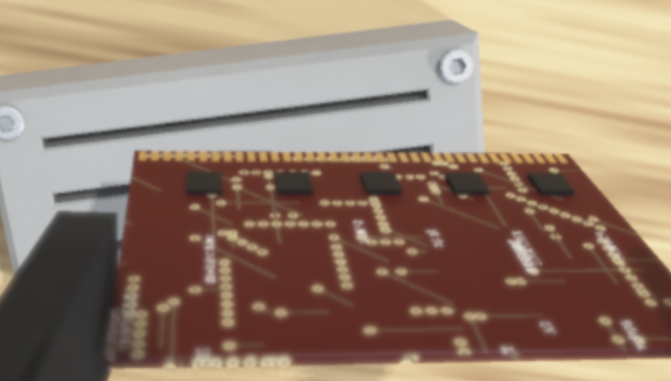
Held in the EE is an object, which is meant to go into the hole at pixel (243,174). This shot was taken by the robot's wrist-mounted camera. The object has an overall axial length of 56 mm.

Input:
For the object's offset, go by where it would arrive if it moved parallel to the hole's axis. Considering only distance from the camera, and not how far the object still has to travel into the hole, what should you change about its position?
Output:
Move it farther from the camera

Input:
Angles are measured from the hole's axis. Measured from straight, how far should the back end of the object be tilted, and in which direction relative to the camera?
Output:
10°, toward the camera

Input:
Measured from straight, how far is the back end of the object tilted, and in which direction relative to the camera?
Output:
10°, away from the camera

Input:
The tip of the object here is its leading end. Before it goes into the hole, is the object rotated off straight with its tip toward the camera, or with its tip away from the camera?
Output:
It's rotated with its tip toward the camera.

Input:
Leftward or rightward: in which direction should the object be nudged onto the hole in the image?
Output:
Leftward

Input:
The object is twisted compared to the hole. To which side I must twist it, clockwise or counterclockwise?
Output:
Counterclockwise

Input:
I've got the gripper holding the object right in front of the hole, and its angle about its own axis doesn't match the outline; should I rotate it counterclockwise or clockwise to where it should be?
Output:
Rotate it 8° counterclockwise.

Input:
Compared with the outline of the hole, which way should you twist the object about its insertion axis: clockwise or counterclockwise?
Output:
Twist it counterclockwise.
